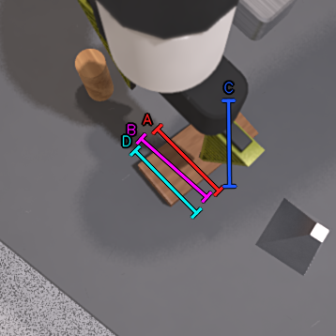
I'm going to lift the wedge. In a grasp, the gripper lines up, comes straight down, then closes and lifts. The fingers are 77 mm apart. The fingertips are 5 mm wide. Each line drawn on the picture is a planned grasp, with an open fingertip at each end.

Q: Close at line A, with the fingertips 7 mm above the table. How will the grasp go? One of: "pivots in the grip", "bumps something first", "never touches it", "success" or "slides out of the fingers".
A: success
